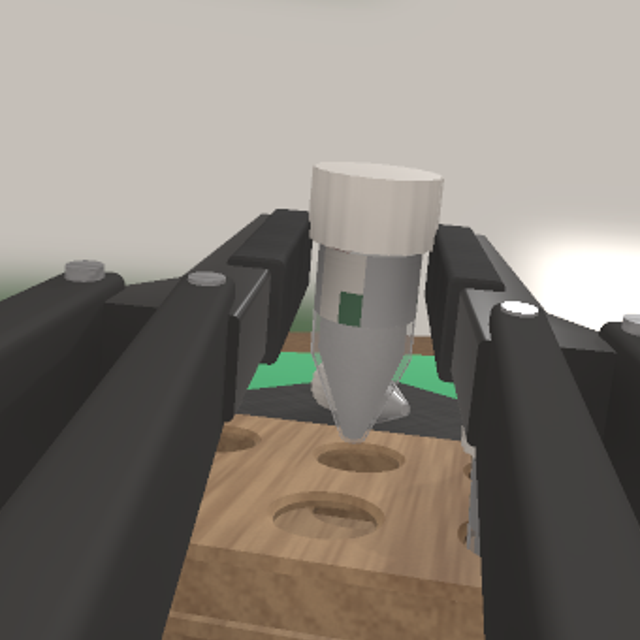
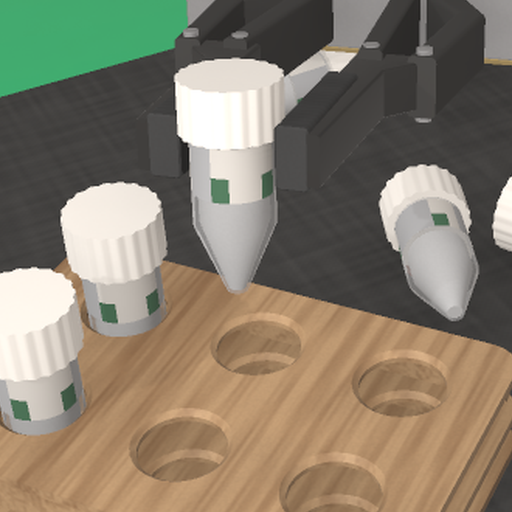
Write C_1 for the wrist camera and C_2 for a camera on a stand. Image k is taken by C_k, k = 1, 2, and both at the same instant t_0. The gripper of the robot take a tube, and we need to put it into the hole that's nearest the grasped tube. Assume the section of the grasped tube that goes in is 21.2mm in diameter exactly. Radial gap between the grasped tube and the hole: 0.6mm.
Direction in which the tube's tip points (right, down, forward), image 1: [-0.10, 0.98, 0.16]
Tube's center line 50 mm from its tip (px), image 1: [374, 209]
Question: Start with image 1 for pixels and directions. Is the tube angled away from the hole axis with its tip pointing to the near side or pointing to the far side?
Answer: Far side
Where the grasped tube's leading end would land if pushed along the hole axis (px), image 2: [243, 339]
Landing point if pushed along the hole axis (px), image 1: [346, 516]
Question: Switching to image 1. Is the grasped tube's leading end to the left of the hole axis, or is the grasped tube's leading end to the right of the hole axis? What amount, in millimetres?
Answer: Right, 4.5 mm
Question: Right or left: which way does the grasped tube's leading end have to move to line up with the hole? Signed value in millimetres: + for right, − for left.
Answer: -4.5
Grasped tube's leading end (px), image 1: [352, 437]
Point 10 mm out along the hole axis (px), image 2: [255, 313]
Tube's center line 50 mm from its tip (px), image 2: [230, 105]
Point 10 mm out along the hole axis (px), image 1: [329, 466]
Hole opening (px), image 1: [325, 513]
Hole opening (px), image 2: [258, 343]
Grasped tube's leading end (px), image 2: [237, 289]
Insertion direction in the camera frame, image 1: [-0.08, 1.00, -0.03]
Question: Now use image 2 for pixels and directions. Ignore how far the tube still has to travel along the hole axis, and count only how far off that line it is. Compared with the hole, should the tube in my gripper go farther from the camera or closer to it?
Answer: It should go closer to the camera.
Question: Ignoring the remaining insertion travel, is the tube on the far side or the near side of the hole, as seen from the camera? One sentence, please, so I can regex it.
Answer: It is on the far side.
